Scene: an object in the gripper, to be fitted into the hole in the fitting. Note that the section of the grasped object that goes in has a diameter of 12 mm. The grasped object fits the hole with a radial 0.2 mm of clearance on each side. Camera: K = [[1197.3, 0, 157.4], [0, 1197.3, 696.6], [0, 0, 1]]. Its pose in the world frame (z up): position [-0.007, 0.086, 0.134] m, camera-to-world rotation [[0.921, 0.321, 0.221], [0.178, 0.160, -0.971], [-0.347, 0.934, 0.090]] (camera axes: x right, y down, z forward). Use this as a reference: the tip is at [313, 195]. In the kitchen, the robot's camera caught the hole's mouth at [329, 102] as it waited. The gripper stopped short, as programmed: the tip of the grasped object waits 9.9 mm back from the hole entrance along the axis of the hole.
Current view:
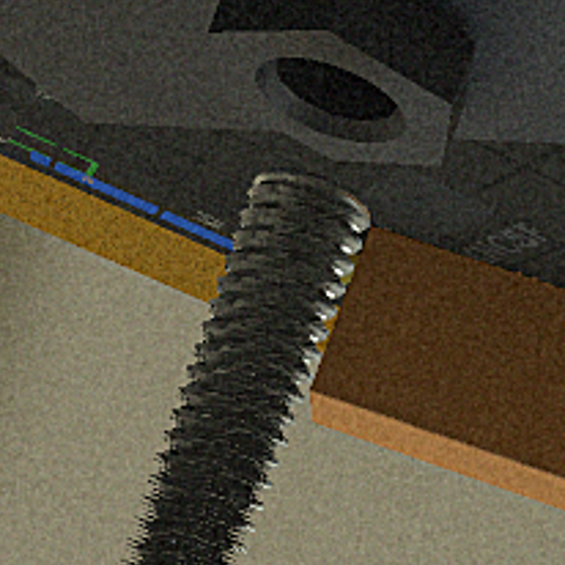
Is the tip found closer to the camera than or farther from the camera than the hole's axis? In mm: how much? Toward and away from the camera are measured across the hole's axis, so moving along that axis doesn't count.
closer, 4 mm
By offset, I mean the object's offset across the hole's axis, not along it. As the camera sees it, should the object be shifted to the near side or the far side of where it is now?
the far side
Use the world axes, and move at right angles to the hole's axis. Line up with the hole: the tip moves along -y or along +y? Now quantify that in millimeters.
-y, 4 mm
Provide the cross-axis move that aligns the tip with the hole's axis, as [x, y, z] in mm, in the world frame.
[-0.9, -4.0, 0.0]
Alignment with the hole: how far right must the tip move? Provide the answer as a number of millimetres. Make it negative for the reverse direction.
-2
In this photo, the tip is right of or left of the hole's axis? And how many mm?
right, 2 mm
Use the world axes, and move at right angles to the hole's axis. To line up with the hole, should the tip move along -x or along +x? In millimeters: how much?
-x, 1 mm
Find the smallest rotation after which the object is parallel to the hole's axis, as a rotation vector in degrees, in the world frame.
[0, 0, 0]
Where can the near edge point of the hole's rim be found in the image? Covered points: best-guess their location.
[339, 75]
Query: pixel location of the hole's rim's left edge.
[270, 79]
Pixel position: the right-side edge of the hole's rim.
[389, 125]
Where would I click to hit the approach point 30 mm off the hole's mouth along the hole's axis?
[220, 399]
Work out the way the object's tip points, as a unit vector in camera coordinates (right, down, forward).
[0.34, -0.94, -0.09]
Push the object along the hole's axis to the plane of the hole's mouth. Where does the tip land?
[351, 92]
